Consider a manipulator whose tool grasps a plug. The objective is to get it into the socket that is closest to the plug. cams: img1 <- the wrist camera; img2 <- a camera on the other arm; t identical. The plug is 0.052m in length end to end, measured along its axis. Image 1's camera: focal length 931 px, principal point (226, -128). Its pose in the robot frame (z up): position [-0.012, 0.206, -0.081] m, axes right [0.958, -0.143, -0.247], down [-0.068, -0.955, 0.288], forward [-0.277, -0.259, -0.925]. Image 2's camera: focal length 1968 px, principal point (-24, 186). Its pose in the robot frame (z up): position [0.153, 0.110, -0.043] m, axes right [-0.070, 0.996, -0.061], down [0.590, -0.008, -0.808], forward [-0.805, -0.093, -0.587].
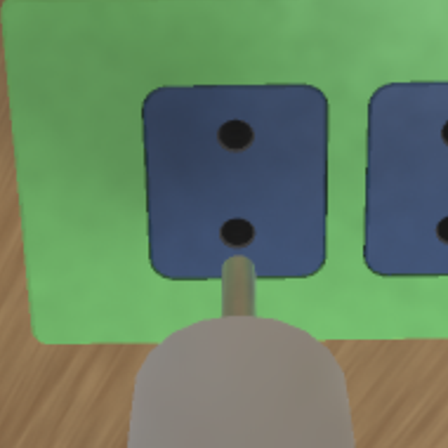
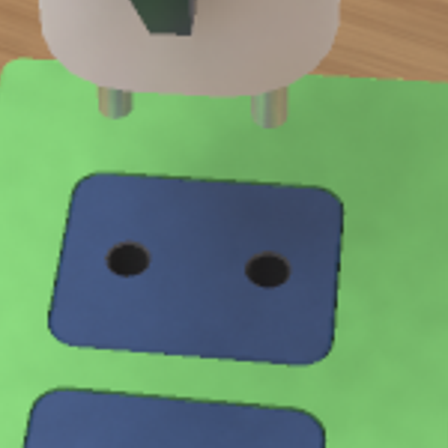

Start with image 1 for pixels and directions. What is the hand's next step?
It's lined up and straight, so push it straight in.
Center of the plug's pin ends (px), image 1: (239, 324)
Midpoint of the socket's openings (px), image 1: (236, 185)
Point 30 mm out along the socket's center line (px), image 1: (238, 320)
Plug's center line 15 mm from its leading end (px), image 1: (240, 419)
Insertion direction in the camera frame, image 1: [0.00, -0.29, 0.96]
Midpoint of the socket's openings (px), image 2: (197, 264)
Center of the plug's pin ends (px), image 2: (192, 113)
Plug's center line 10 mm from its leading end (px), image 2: (190, 57)
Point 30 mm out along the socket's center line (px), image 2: (192, 117)
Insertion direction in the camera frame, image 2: [0.11, 0.64, 0.76]
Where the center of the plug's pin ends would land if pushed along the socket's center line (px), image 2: (197, 264)
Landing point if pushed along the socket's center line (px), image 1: (236, 185)
